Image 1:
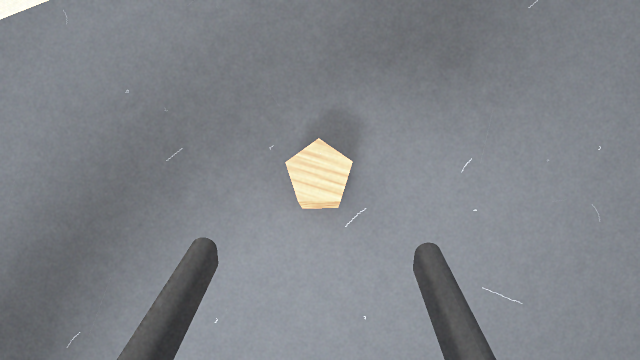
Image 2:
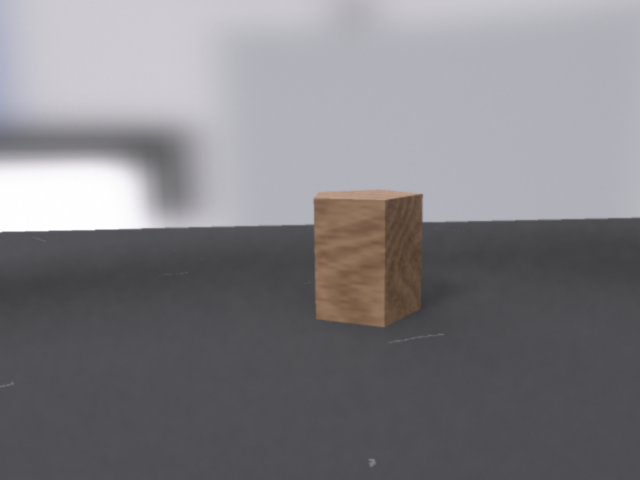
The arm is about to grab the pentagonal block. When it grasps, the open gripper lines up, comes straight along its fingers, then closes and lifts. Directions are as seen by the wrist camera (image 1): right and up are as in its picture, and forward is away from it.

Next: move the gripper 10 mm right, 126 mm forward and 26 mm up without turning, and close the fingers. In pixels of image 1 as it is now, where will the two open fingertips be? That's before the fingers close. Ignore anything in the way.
(283, 177) and (382, 179)

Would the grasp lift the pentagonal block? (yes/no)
yes

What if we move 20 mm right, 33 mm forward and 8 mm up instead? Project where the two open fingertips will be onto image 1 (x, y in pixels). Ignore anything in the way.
(287, 220) and (443, 223)

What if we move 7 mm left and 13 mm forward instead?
(208, 247) and (384, 251)
